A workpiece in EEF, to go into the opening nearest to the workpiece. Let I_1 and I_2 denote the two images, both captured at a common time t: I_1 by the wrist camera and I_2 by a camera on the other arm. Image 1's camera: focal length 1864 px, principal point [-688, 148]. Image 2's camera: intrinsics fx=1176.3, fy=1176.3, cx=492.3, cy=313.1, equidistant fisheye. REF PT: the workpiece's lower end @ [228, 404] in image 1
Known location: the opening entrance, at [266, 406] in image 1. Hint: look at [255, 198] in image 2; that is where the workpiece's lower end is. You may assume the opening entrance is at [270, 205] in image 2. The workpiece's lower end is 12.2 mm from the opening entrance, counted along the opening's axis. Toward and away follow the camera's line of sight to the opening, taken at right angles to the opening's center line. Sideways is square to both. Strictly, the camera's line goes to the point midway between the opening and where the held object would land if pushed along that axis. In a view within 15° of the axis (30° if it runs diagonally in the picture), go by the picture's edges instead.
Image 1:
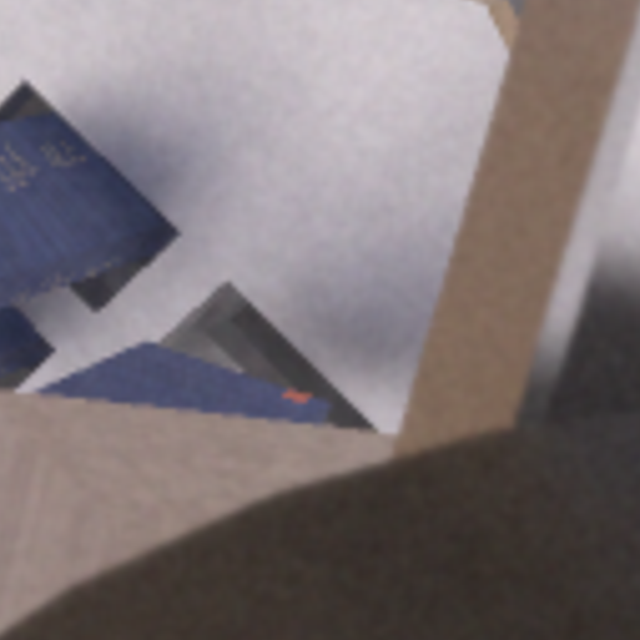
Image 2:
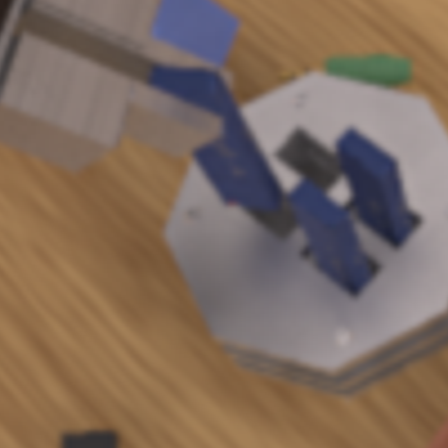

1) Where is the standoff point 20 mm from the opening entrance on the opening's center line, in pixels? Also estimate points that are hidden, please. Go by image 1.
[166, 460]

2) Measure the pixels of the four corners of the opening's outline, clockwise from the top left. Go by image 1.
[139, 359], [227, 279], [407, 458], [306, 535]

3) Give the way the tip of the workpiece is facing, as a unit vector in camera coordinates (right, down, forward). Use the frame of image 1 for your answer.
[0.71, -0.10, 0.70]

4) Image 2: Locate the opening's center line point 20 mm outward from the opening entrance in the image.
[254, 173]

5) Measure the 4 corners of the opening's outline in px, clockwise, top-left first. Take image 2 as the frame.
[258, 169], [311, 211], [283, 242], [230, 200]

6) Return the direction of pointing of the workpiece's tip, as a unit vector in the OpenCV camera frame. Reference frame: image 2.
[0.05, 0.29, 0.95]

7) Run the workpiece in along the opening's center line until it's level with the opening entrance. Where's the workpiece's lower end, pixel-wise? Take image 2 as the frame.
[264, 217]

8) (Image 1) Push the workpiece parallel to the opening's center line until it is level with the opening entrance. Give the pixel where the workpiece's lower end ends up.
[286, 373]

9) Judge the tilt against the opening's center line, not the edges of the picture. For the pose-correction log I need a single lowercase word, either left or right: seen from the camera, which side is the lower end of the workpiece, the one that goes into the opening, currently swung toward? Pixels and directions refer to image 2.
right

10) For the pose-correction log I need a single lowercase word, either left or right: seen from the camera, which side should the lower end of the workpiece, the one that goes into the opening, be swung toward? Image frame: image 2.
left

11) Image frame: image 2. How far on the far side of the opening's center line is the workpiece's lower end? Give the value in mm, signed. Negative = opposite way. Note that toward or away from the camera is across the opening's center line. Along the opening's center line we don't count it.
-2.1

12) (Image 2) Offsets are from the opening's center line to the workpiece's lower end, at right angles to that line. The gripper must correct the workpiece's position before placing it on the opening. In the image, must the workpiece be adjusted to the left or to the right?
To the right

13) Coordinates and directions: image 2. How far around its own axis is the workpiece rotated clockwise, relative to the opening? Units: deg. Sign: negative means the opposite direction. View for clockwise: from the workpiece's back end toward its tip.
-30.4

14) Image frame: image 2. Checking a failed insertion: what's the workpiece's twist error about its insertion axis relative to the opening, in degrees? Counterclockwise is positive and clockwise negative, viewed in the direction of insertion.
30.4°

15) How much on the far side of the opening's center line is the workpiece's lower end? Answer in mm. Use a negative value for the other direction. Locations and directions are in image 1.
-3.0

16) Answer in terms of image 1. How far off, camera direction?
3.0 mm too close to the camera.
